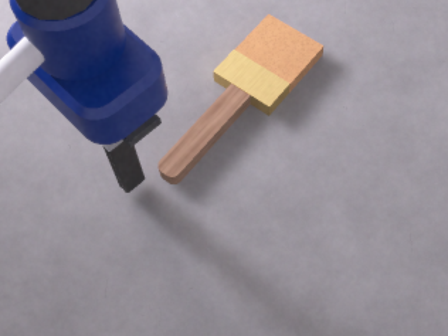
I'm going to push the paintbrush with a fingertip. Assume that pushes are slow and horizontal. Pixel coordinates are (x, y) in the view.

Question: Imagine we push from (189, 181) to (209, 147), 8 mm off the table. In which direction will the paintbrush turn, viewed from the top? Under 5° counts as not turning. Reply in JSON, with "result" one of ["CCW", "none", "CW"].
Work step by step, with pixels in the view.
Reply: In the view, it goes mostly up.
The center of mass is at (246, 87).
The push's line passes through the center of mass.
Pushing up, through the center of mass, slides it with almost no turn.
Answer: {"result": "none"}
